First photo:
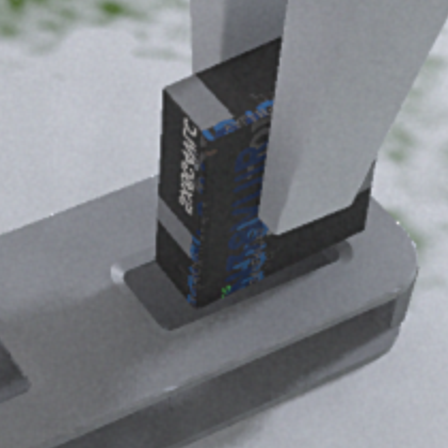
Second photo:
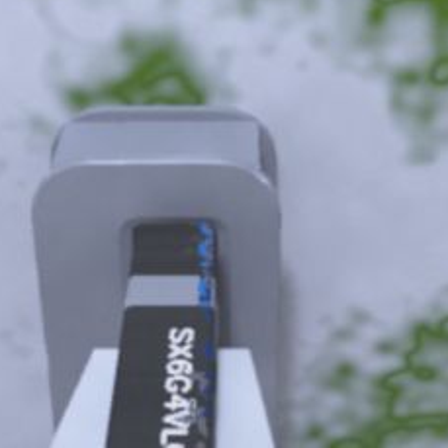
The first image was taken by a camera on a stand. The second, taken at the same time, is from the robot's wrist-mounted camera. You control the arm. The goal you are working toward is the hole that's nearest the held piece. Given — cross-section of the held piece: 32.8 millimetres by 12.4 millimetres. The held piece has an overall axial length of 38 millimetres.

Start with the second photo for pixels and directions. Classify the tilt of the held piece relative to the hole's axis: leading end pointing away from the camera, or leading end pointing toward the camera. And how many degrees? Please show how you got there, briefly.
Leading end at (179, 303)
20 mm back along its center line: (171, 414)
If it were straight, that would be at (170, 406)
The difference has a component of 8.7 px away from the camera
At about 5.38 px/mm, that's 8.7 / 5.38 = 1.6 mm
Its rear end leans asin(1.6 / 20) = 5° that way, so its leading end points toward the camera
=> 5° toward
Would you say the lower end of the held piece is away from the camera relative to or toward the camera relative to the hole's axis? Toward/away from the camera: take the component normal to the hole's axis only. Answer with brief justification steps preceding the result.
The second photo: leading end at (179, 303), hole at (176, 313)
The first photo: leading end at (260, 243), hole at (232, 262)
Let g be the gap along the axis, d the offset away from the second photo's camera, and s the offset to the right in the second photo
s ≈ 0.2 mm
In the second photo it looks -1.5 mm out along the axis: 0.68 g + 0.74 d = -1.5
In the first photo it looks 3.8 mm out along the axis: 0.68 g - 0.43 d - 0.59 s = 3.8
Solving: g = 2.8 mm, d = -4.6 mm
=> toward
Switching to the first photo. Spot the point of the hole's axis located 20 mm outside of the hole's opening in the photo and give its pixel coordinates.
(248, 173)
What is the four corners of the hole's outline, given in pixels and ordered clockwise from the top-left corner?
(118, 270), (294, 199), (345, 254), (166, 329)
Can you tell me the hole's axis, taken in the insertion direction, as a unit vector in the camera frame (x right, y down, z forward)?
[-0.02, 0.72, 0.69]
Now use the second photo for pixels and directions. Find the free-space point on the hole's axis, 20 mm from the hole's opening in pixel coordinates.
(167, 414)
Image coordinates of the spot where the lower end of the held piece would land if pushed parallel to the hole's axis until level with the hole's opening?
(180, 291)
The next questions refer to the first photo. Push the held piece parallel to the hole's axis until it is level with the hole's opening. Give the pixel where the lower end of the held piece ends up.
(258, 255)
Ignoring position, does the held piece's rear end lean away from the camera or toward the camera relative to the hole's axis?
toward
